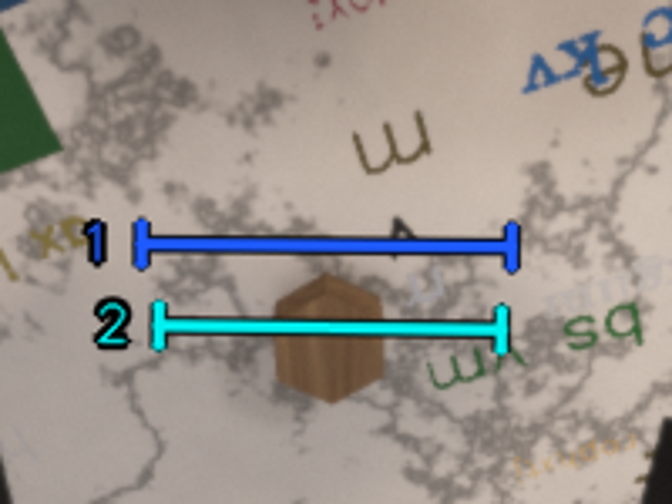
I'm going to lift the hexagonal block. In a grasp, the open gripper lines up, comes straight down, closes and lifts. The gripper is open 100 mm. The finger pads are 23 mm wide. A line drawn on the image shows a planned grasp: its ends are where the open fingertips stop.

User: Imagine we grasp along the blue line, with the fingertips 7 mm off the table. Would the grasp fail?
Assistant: Yes
